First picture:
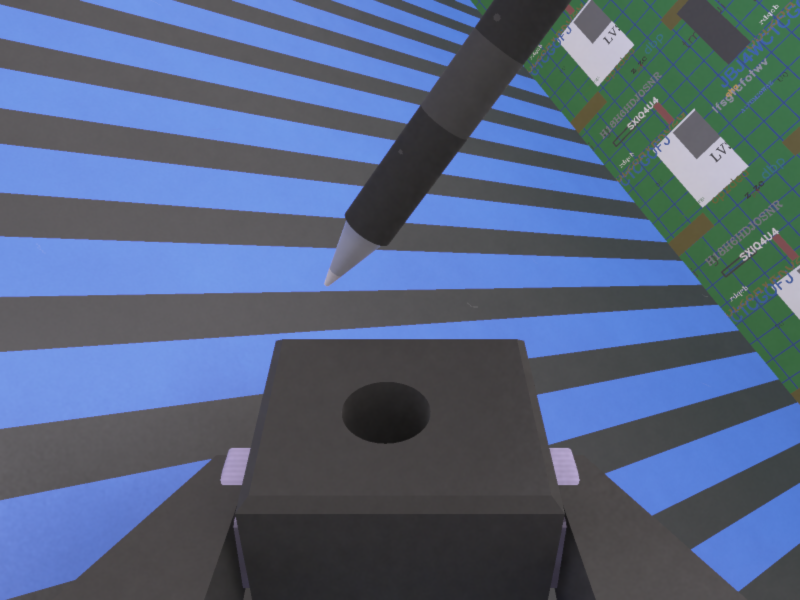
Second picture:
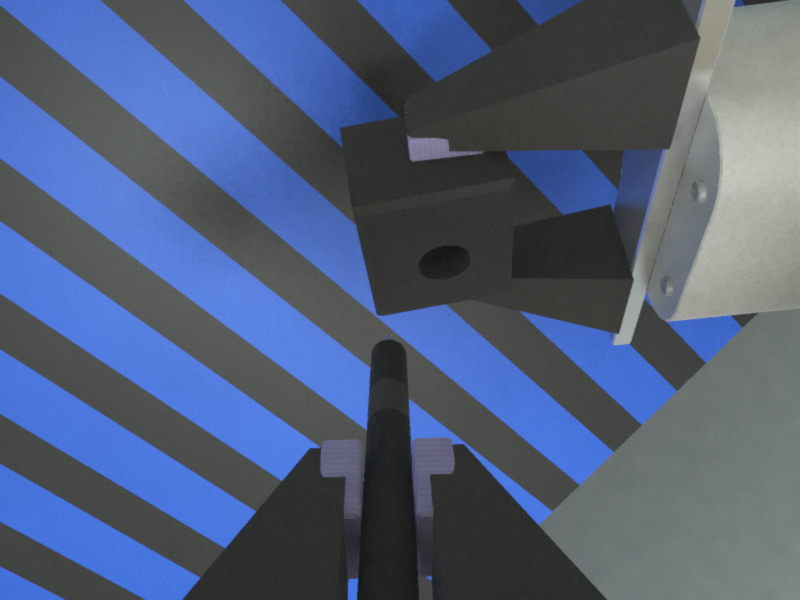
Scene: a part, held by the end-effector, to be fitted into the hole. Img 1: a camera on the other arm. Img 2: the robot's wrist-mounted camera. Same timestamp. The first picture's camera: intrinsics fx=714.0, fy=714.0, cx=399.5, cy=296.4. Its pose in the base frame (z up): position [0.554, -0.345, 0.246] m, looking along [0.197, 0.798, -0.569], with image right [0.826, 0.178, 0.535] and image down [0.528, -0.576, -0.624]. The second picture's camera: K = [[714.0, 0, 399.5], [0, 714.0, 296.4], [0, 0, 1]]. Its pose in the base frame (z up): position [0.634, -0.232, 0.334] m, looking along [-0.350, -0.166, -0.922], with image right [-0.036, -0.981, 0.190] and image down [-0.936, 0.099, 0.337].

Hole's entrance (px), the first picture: (386, 411)
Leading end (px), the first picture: (326, 284)
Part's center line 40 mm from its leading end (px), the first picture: (484, 66)
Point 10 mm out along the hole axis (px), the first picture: (385, 357)
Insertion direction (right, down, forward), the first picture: [0.00, 0.83, 0.56]
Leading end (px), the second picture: (388, 335)
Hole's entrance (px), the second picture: (444, 262)
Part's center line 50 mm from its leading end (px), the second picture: (388, 447)
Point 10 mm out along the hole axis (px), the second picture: (452, 296)
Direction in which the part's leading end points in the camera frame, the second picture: [-0.01, -0.34, 0.94]
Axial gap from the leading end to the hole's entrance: 11 mm
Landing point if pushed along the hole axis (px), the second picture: (382, 298)
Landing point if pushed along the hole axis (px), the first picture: (330, 342)

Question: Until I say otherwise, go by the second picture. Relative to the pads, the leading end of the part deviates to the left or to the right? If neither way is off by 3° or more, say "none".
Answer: none

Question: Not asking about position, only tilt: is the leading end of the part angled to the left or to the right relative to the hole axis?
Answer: Right

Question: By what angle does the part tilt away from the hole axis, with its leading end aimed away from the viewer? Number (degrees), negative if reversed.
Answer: +34

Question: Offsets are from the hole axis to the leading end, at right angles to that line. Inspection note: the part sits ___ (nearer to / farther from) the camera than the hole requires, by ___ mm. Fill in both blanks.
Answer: Farther from, 9 mm

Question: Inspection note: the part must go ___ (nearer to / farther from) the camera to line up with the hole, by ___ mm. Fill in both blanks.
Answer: Nearer to, 9 mm

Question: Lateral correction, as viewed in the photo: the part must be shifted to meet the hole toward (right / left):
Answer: Right

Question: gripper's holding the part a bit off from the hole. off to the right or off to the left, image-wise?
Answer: to the left

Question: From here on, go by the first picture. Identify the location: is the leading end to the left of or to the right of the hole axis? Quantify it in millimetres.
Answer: Left, 8 mm

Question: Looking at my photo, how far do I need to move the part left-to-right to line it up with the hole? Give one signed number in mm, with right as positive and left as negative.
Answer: +8 mm
